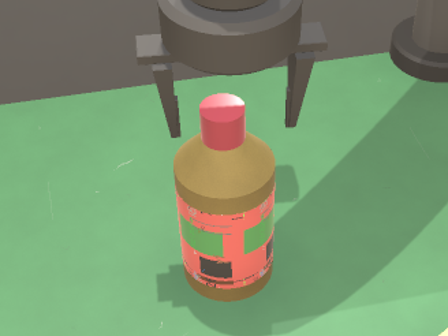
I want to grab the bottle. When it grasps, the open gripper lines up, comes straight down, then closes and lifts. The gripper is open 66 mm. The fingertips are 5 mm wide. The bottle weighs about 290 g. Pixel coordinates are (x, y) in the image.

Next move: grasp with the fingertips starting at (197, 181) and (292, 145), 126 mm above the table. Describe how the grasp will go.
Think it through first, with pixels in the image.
Way in: clear.
Between the pads: nothing. They close 12 mm to the side of it.
Answer: The fingers miss it, and close on air.
